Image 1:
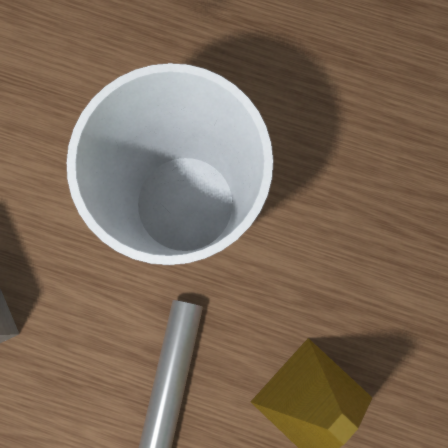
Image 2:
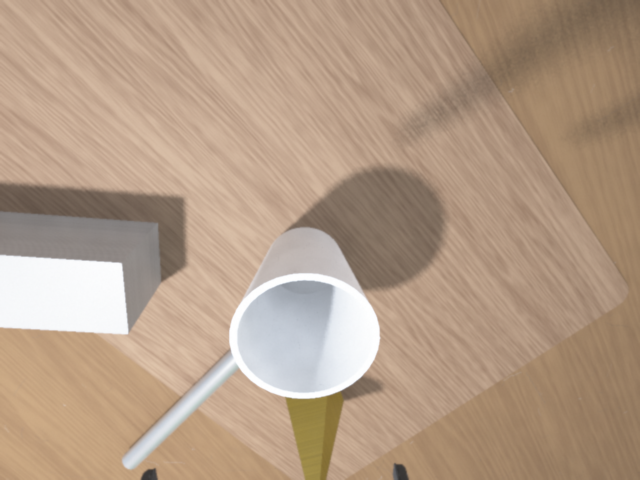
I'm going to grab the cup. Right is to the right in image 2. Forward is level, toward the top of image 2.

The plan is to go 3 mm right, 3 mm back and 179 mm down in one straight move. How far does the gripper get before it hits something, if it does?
About 103 mm
